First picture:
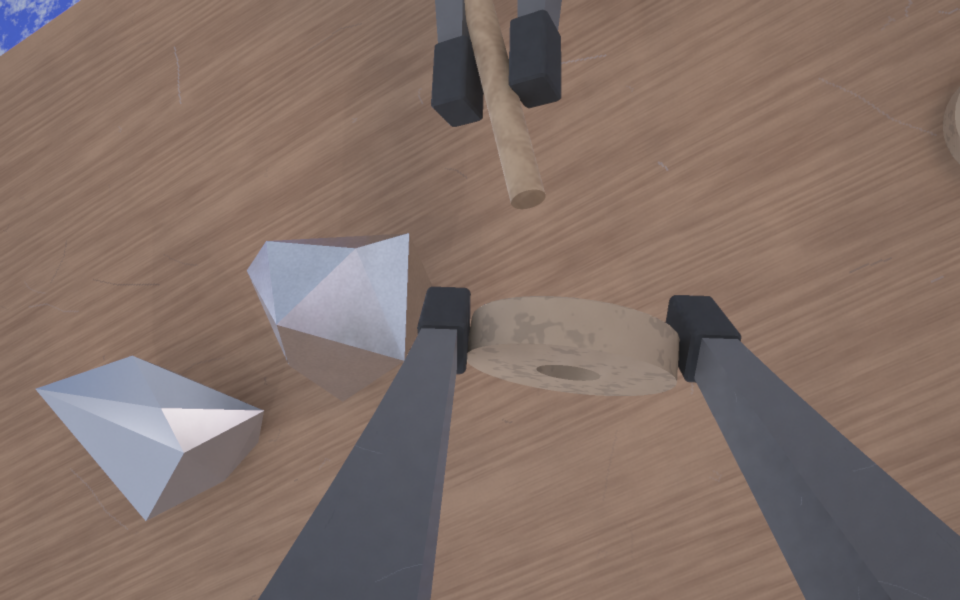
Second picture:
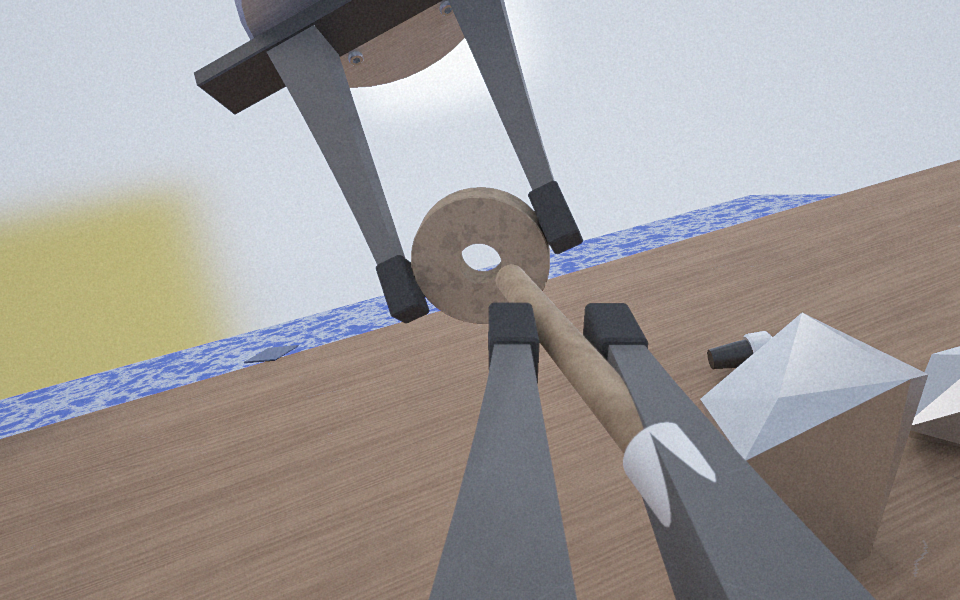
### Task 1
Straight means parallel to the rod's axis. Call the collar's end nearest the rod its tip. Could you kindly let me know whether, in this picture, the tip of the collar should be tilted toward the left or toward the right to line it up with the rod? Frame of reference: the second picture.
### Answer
The tip should be tilted toward the right.
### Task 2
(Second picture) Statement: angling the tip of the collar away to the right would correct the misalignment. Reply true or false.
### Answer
true
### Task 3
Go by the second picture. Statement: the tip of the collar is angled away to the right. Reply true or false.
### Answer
false
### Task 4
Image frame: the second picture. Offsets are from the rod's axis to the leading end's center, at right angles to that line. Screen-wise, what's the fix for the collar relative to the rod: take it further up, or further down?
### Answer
Take it further up on the screen.
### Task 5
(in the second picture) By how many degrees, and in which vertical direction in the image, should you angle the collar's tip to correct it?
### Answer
5° up
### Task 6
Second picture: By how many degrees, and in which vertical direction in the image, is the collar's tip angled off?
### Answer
5° down
